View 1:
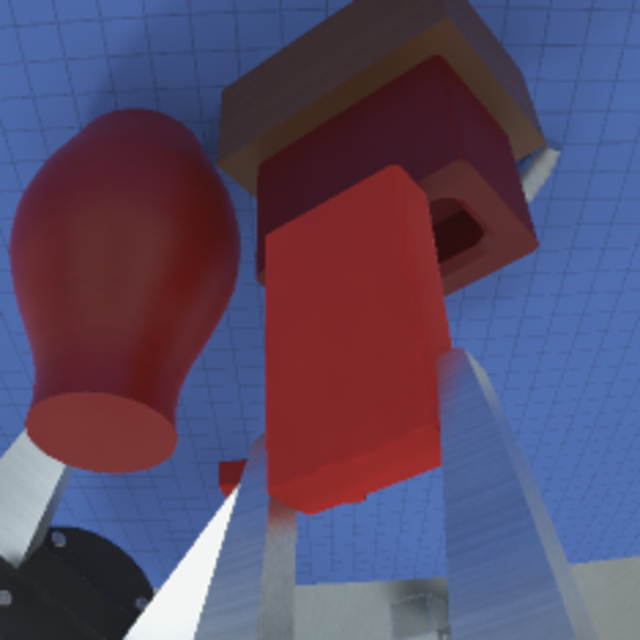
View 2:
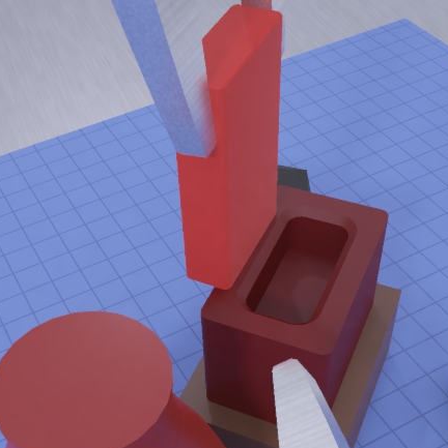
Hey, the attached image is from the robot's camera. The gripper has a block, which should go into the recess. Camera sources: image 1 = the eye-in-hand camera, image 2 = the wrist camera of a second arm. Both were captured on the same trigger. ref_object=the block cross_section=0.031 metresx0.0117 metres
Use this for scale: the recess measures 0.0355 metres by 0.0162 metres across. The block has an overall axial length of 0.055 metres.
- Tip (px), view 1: (344, 217)
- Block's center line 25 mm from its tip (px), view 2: (231, 163)
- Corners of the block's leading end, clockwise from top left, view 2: (236, 199), (277, 211), (228, 292), (184, 278)
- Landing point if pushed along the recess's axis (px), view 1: (344, 216)
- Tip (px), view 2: (232, 243)

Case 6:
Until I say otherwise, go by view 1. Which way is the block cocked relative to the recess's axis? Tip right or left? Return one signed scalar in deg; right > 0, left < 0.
0.0
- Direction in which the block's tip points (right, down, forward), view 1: [-0.07, -0.73, 0.68]
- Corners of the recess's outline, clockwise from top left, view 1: (304, 280), (450, 199), (492, 244), (351, 317)
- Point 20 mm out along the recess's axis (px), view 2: (303, 198)
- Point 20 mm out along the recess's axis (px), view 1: (407, 341)
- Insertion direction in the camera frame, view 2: [0.05, 0.69, 0.73]

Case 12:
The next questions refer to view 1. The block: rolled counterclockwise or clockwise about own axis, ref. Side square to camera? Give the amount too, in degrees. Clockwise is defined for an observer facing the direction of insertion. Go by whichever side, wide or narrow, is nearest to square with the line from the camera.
Counterclockwise, 32.3 degrees
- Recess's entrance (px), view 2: (299, 260)
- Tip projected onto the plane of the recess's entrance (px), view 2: (232, 243)

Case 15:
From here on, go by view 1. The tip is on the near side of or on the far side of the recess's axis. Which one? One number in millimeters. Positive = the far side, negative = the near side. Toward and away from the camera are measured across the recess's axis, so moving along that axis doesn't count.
-15
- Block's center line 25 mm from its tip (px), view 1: (353, 320)
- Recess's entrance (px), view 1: (397, 262)
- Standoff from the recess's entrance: 0 mm
